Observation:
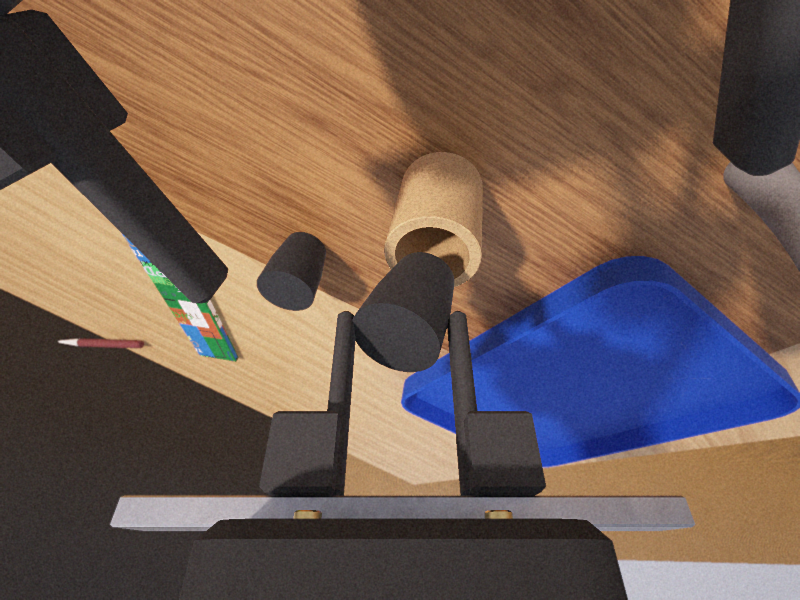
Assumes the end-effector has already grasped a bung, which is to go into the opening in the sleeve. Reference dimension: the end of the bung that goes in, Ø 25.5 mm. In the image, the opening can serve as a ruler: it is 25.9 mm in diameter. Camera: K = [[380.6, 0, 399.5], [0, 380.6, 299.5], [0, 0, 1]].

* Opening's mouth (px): [431, 257]
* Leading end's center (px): [424, 278]
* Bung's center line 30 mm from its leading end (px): [395, 337]
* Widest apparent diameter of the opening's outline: 75 px
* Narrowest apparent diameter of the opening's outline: 56 px
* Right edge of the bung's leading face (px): [454, 285]
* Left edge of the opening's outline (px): [395, 252]
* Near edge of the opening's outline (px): [436, 227]
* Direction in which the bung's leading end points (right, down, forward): [0.33, -0.61, 0.72]
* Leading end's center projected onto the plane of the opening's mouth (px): [426, 266]
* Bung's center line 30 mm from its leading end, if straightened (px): [413, 349]
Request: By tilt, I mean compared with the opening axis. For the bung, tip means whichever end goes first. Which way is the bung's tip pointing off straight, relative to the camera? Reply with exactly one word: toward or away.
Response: away
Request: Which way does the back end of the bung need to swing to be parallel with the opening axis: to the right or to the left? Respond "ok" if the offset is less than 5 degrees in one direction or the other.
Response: Right
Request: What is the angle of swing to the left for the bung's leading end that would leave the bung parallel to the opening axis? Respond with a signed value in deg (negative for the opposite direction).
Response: 11
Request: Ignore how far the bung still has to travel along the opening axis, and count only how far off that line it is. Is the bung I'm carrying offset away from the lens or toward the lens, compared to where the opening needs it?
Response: It's offset away from the lens.
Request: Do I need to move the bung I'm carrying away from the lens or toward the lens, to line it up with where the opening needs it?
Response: I need to move it toward the lens.
